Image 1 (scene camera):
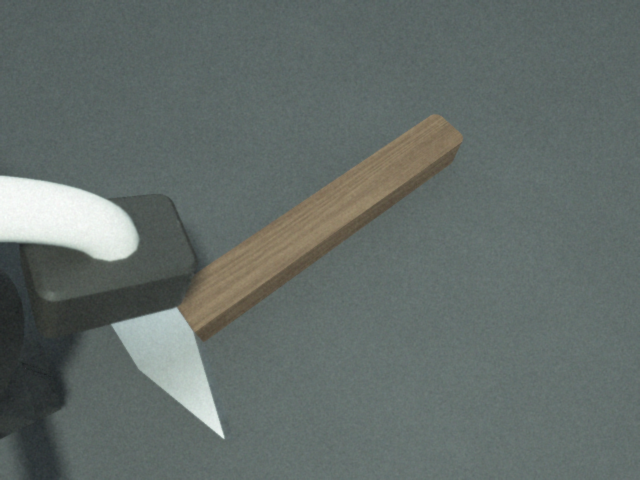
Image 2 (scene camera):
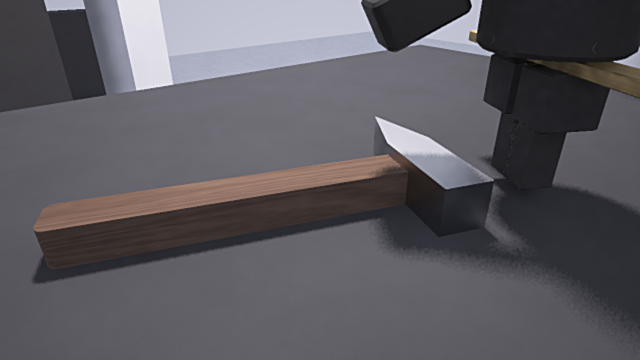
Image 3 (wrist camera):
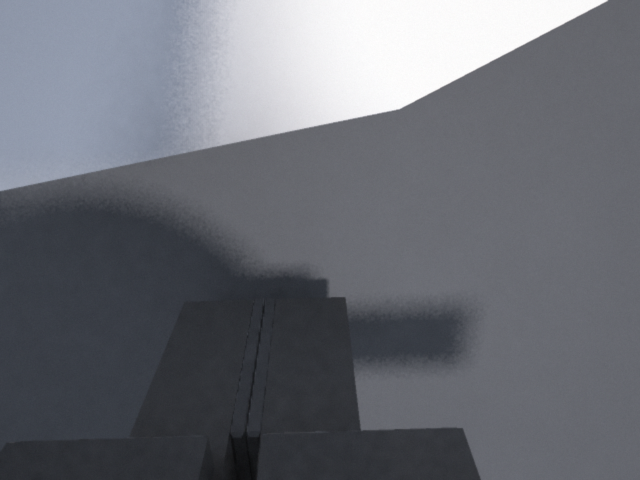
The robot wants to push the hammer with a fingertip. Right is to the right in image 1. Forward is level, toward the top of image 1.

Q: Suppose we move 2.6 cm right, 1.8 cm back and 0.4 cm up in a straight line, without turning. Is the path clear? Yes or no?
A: Yes
